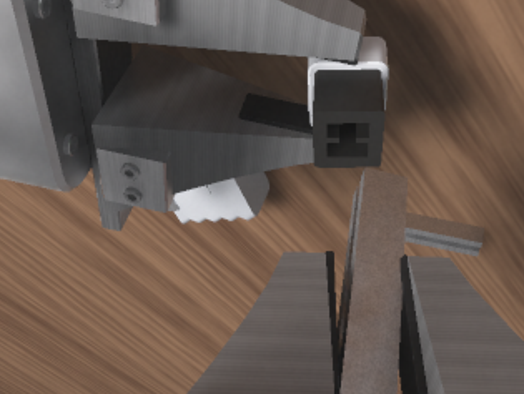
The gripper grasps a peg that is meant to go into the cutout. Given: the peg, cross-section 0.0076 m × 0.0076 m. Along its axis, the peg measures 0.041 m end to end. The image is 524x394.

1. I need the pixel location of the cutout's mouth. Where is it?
(347, 140)
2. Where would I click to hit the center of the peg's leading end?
(379, 186)
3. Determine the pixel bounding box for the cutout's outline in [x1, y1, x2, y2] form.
[327, 123, 369, 156]
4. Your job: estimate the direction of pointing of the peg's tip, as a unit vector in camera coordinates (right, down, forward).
[0.15, -0.79, 0.59]
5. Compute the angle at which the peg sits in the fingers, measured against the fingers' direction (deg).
10°
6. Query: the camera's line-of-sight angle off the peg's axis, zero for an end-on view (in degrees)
46°
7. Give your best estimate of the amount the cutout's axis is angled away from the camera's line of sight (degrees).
38°
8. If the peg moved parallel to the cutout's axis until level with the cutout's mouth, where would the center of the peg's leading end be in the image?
(375, 115)
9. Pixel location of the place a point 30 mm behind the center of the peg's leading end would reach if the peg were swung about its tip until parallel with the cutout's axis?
(389, 328)
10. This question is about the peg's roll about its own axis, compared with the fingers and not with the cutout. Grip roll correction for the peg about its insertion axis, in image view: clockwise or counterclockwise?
counterclockwise
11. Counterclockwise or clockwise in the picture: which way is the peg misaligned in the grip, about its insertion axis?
clockwise
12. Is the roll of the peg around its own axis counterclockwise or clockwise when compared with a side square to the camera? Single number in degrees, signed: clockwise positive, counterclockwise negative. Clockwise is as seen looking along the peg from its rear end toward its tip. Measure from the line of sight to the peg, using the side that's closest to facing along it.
14
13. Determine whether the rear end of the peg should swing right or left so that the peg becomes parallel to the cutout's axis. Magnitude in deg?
right, 6°
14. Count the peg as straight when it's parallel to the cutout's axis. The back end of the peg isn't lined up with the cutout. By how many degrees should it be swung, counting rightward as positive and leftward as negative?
+6°
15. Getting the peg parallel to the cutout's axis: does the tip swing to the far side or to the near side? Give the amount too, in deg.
far side, 4°
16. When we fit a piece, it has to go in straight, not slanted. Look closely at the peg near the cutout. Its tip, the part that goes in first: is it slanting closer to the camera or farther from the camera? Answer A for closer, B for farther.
A
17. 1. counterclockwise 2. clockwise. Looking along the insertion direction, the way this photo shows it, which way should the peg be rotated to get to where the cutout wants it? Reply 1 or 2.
1
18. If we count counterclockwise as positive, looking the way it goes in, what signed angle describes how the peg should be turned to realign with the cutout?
14°
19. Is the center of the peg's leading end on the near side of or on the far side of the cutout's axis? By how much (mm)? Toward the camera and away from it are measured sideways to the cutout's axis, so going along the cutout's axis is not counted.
near side, 5.9 mm
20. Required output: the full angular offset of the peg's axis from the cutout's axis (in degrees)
7°
